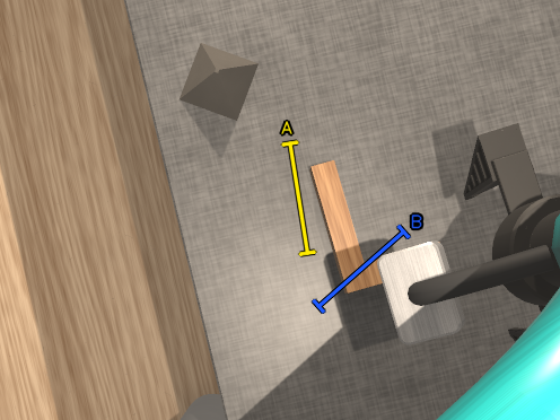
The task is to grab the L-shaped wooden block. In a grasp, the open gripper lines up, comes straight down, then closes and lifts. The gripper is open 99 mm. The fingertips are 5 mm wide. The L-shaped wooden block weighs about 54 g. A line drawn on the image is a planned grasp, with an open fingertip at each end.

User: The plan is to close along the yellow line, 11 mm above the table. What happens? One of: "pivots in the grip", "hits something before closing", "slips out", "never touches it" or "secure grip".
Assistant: never touches it
